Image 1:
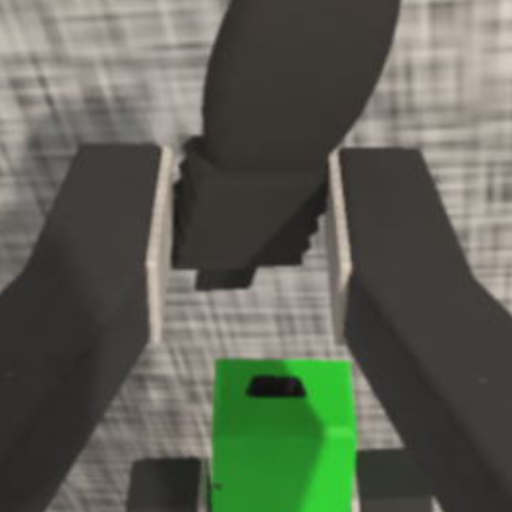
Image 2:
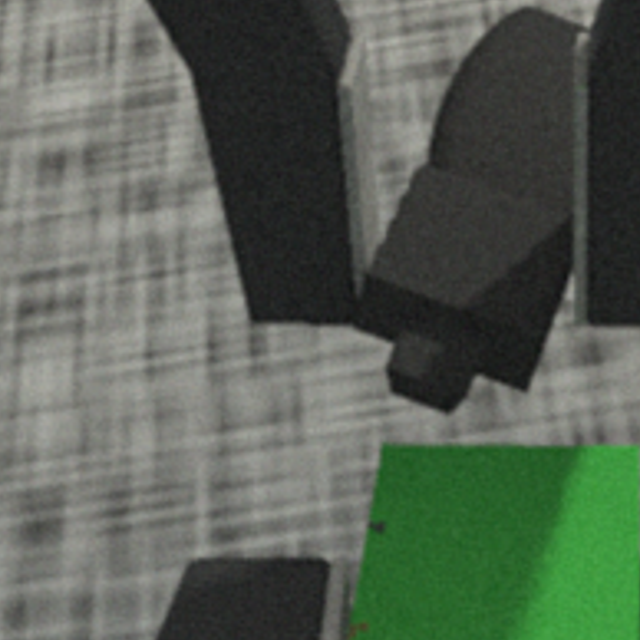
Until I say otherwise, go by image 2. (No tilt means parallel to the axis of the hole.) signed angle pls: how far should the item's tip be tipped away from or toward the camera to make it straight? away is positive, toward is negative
-14°

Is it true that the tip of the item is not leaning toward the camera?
Yes

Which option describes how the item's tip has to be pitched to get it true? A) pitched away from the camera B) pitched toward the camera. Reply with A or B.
B

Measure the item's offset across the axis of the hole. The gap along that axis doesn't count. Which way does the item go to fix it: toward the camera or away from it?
Toward the camera, 1 mm.

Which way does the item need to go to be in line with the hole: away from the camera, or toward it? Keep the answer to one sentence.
It needs to go toward the camera.

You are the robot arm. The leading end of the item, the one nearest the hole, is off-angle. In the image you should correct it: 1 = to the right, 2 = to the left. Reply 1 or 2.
1

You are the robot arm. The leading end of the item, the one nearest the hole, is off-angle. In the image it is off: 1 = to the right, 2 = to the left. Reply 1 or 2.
2

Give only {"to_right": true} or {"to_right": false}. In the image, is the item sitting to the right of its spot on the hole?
{"to_right": false}

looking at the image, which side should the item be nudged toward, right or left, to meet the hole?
right

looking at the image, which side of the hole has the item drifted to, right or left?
left
